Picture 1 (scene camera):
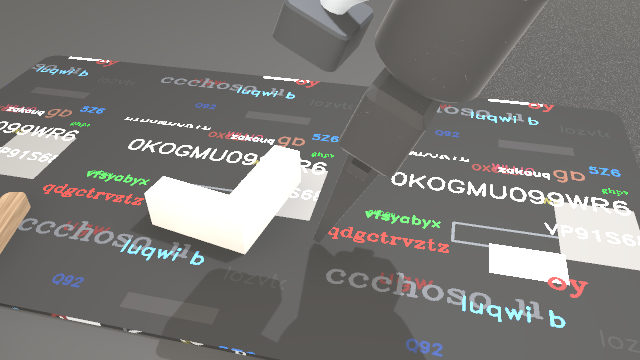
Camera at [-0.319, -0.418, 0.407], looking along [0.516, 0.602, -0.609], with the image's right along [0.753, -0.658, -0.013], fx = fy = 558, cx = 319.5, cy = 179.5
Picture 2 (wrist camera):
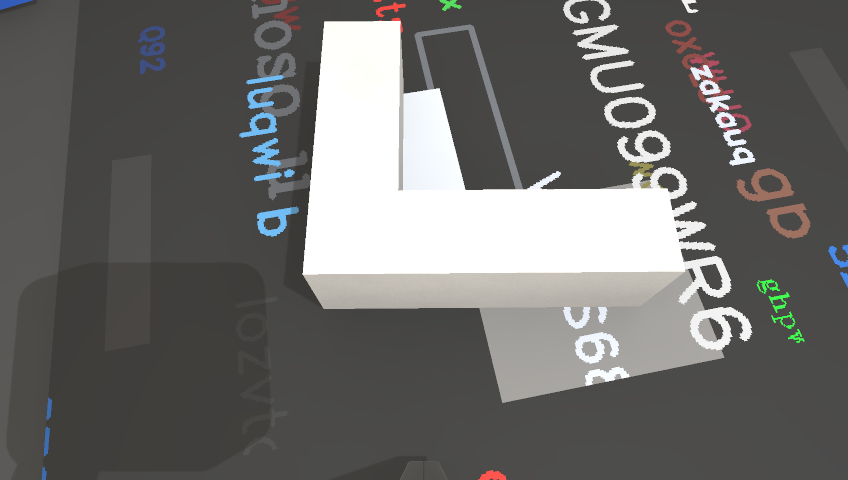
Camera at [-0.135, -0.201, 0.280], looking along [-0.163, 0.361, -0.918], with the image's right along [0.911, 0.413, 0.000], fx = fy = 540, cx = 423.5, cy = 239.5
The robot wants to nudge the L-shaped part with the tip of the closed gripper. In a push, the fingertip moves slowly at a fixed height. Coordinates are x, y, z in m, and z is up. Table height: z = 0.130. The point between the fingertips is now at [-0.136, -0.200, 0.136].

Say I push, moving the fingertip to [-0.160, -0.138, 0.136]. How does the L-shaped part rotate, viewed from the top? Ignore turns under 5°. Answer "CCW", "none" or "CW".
none

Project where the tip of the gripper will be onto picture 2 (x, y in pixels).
[434, 225]

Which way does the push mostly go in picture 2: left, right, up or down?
up
